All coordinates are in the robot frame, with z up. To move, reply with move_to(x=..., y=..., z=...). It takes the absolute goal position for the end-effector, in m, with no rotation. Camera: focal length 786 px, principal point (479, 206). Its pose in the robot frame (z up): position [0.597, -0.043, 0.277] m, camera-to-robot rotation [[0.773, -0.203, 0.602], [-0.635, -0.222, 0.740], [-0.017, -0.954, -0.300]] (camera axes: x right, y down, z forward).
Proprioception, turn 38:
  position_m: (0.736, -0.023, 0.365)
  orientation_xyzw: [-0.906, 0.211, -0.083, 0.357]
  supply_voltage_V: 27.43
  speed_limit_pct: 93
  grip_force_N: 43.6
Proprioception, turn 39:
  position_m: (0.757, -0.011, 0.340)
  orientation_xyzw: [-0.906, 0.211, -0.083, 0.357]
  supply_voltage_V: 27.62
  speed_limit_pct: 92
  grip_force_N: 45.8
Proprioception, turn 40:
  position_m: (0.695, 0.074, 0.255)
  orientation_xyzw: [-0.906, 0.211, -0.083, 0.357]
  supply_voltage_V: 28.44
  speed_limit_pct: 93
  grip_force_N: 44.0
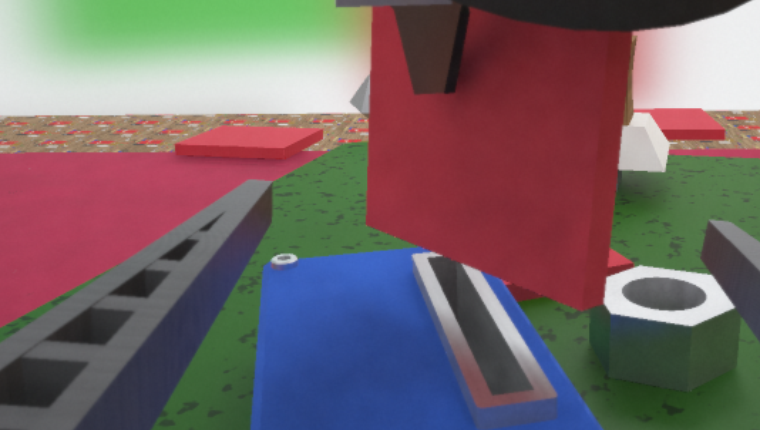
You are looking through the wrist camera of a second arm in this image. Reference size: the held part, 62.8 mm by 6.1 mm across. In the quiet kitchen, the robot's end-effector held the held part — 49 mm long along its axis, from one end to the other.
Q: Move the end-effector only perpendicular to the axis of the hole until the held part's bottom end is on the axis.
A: move_to(x=0.693, y=0.072, z=0.255)
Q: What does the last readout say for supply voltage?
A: 28.44 V
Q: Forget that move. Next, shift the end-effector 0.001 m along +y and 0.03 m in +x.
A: move_to(x=0.725, y=0.075, z=0.255)
